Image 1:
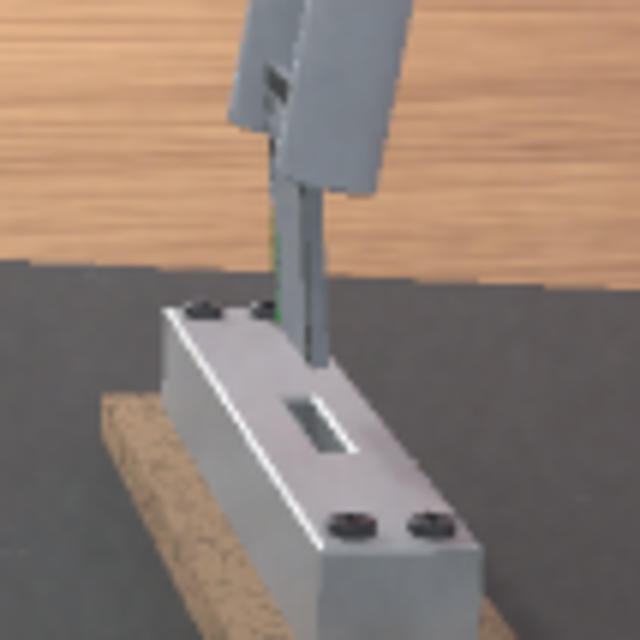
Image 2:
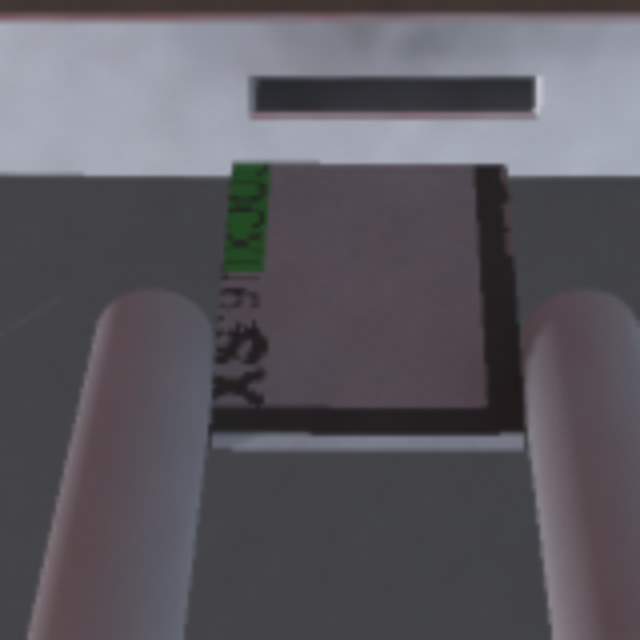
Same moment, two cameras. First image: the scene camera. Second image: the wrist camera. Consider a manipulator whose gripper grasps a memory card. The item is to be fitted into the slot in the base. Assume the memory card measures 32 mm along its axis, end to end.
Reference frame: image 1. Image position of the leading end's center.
[301, 346]
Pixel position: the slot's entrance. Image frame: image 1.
[316, 422]
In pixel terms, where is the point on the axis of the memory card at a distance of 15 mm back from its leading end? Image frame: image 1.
[296, 222]
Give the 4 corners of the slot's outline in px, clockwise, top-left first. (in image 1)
[282, 396], [312, 396], [352, 450], [320, 450]
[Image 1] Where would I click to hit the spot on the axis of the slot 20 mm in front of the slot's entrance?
[322, 259]
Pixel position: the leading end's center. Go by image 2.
[369, 170]
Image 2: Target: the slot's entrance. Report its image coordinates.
[395, 97]
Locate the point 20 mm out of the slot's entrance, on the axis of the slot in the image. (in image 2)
[397, 233]
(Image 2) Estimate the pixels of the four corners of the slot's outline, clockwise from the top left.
[253, 80], [537, 80], [535, 114], [254, 114]
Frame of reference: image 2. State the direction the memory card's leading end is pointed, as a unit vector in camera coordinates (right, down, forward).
[0.00, -0.55, 0.83]
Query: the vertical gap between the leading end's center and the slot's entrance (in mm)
8.9 mm
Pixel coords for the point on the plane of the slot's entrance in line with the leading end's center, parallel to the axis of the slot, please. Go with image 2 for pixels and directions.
[369, 113]
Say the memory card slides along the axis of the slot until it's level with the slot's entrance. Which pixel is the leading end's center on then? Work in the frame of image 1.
[298, 417]
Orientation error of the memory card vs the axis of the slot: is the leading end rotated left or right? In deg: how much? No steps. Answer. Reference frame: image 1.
Right, 4°
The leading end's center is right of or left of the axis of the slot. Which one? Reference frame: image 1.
Left
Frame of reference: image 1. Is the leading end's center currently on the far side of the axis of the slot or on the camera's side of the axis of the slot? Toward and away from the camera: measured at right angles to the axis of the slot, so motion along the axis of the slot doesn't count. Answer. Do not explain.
Far side
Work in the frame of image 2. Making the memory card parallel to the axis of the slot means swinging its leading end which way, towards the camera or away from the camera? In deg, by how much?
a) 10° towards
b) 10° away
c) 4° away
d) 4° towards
c
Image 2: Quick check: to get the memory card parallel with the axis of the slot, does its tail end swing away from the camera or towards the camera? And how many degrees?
Towards, 4°
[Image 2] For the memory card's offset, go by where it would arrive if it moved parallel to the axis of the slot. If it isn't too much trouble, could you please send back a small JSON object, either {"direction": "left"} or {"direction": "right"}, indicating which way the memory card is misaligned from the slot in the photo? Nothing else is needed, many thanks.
{"direction": "left"}
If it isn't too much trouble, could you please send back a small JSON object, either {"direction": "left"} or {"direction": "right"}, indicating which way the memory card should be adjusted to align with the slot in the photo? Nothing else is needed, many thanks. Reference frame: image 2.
{"direction": "right"}
